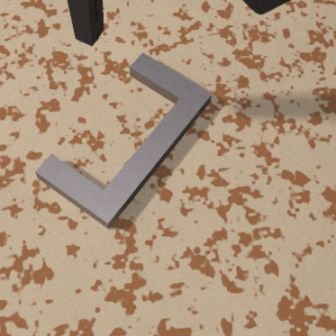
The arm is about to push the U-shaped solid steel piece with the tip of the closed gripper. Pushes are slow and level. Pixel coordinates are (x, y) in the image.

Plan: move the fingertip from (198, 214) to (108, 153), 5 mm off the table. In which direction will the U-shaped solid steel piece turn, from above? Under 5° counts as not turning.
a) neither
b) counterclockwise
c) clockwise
c
